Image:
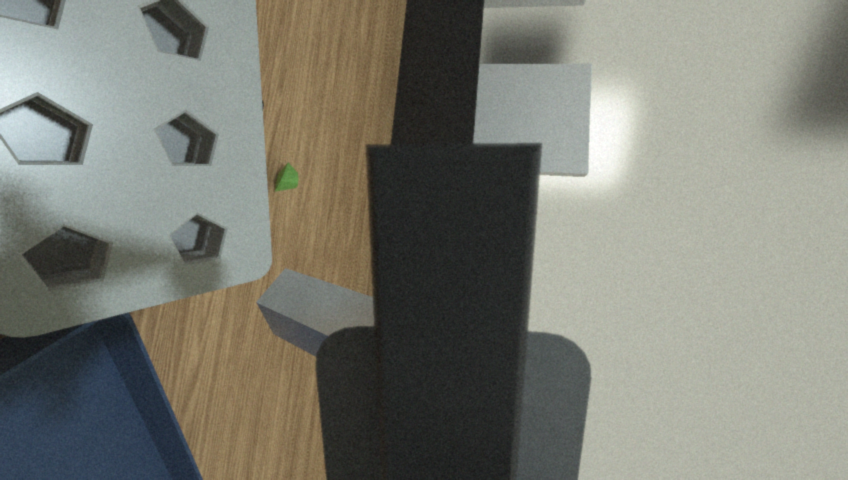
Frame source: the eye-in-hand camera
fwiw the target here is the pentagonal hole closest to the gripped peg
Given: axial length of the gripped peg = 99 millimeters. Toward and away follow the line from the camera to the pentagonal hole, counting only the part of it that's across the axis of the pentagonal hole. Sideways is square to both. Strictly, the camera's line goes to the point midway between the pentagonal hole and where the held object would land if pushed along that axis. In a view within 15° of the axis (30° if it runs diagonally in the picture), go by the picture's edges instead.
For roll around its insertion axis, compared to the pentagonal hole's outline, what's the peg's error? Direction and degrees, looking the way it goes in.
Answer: Counterclockwise 3°
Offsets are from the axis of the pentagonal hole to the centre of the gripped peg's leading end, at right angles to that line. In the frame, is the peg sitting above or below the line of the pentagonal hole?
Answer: Below
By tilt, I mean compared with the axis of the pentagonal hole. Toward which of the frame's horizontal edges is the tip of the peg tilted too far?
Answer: Toward the bottom edge
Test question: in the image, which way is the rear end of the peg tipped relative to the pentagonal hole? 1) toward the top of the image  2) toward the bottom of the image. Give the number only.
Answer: 1
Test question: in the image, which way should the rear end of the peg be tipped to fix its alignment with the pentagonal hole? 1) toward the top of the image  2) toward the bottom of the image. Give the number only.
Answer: 2
